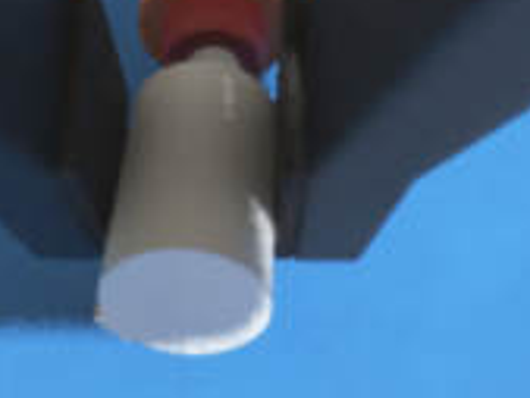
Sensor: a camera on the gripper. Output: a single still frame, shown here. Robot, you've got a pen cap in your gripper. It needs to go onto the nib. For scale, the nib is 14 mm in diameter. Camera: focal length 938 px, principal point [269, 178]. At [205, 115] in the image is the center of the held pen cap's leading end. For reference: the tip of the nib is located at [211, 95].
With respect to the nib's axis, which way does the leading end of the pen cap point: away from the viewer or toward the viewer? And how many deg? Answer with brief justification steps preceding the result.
If it were straight, the pen cap would be seen about 44° from end-on
It's seen about 42° from end-on
Its tail end leans 44 - 42 = 2° toward the viewer, so its leading end points away from the viewer
Answer: Away, 2°

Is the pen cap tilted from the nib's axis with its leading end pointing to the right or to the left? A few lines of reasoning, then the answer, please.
Leading end at [205, 115]
20 mm back along its center line: [191, 240]
If it were straight, that would be at [197, 244]
The difference has a component of 6.2 px to the left
At about 9.32 px/mm, that's 6.2 / 9.32 = 0.7 mm
Its tail end leans asin(0.7 / 20) = 2° that way, so its leading end points to the right
Answer: Right
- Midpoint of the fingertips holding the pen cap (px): [200, 176]
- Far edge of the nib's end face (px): [210, 107]
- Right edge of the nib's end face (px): [228, 96]
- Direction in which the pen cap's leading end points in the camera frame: [0.03, -0.72, 0.69]
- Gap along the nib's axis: 3.8 mm
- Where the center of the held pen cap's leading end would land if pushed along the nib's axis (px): [207, 94]
